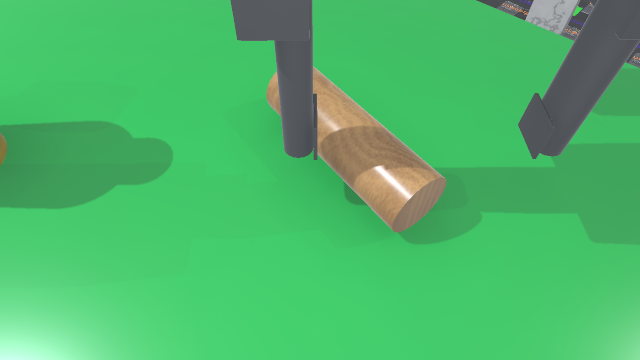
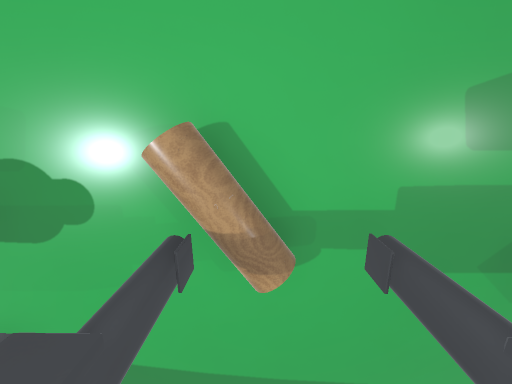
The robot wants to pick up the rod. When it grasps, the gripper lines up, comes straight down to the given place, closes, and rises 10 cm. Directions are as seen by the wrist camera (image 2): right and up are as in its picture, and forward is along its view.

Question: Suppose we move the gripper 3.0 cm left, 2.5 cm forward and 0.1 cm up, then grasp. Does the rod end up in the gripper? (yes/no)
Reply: yes
